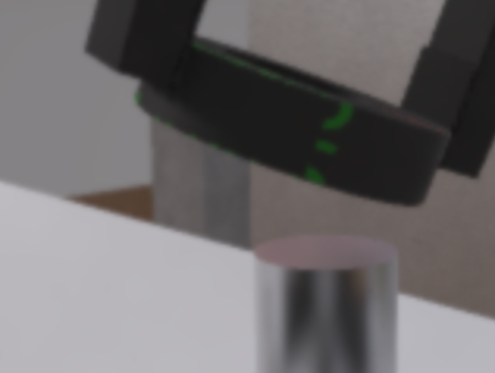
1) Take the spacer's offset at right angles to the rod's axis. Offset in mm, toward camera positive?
-5.2 mm
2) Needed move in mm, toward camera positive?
5.2 mm
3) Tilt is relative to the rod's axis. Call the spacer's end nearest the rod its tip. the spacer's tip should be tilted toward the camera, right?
no
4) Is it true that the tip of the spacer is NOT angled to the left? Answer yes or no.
no
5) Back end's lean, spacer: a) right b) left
a
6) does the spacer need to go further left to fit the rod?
no
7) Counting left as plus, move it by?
-5.8 mm
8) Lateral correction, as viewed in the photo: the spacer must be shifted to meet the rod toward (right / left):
Right
